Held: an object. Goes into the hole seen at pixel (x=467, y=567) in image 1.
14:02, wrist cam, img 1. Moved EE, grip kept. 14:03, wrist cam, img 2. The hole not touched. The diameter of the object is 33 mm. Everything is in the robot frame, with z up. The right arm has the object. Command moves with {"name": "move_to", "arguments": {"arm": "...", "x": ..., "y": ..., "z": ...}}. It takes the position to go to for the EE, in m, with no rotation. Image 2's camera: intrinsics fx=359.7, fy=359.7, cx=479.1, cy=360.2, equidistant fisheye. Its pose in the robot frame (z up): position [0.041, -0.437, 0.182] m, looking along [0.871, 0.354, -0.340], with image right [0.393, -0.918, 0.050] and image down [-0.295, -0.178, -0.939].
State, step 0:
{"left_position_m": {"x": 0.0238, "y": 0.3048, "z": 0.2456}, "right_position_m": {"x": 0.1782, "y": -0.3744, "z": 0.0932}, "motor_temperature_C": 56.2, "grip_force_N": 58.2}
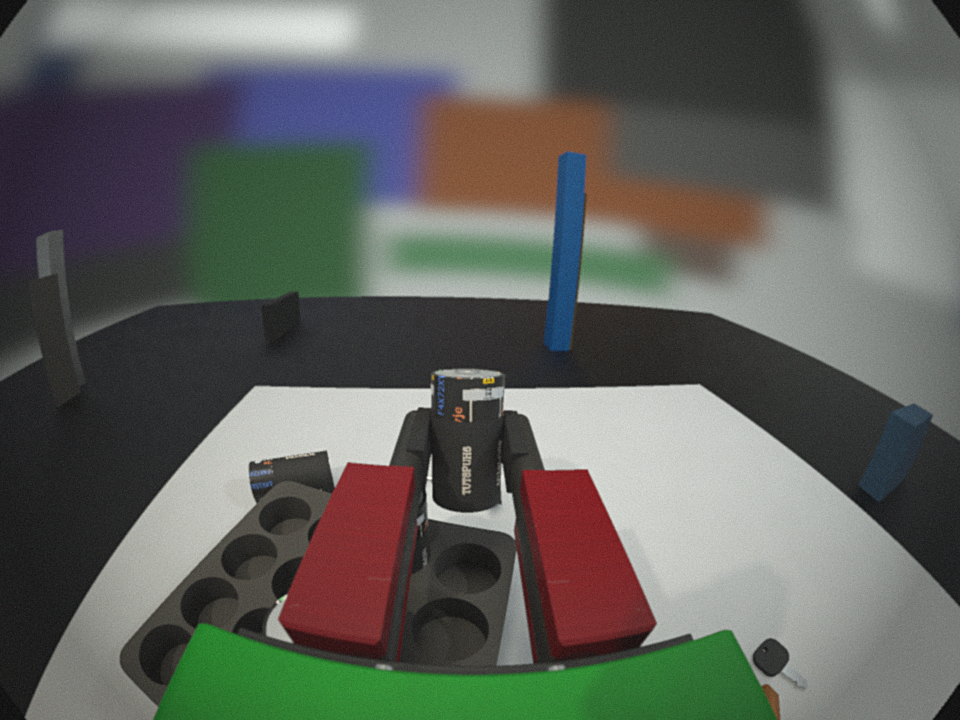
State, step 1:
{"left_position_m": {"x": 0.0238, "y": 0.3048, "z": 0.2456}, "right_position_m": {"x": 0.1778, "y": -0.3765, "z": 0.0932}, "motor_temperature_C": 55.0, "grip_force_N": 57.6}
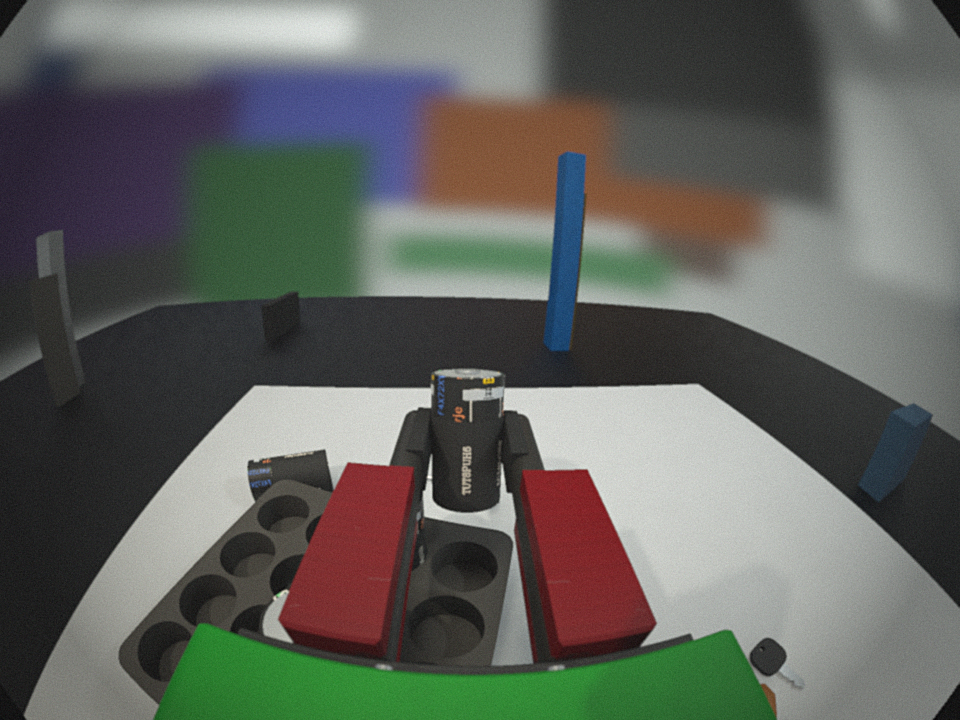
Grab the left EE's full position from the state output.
{"x": 0.0238, "y": 0.3048, "z": 0.2456}
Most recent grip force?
57.6 N
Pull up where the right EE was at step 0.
{"x": 0.1782, "y": -0.3744, "z": 0.0932}
